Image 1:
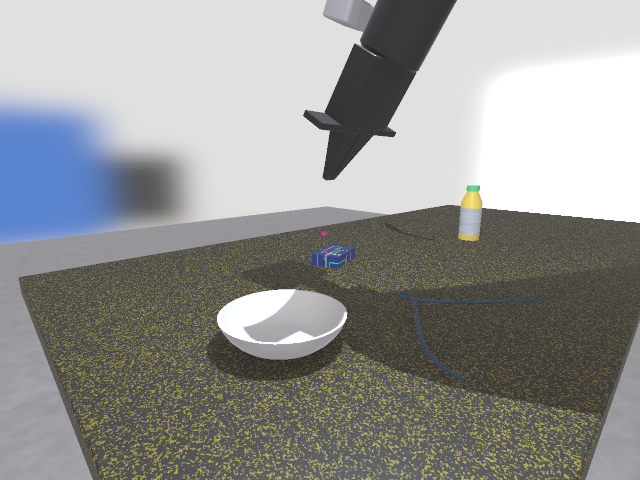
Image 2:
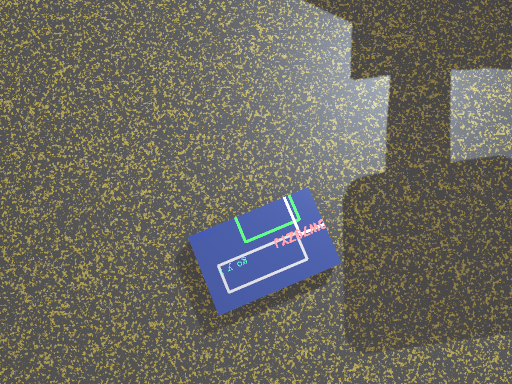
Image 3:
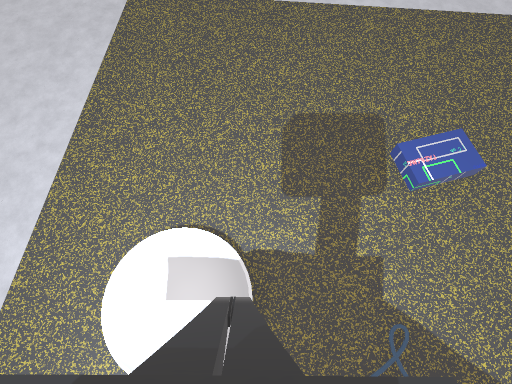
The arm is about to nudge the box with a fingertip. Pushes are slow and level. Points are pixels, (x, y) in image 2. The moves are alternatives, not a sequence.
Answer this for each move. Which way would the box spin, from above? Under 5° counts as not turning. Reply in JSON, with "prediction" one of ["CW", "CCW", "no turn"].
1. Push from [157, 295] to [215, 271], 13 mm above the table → {"prediction": "no turn"}
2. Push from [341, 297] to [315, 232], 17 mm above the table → {"prediction": "CCW"}
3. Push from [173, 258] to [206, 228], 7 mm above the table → {"prediction": "CW"}
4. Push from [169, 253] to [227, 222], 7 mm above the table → {"prediction": "CW"}
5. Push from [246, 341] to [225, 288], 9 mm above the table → {"prediction": "CW"}
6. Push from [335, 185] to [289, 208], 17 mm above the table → {"prediction": "CCW"}
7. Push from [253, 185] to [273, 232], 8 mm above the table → {"prediction": "CW"}
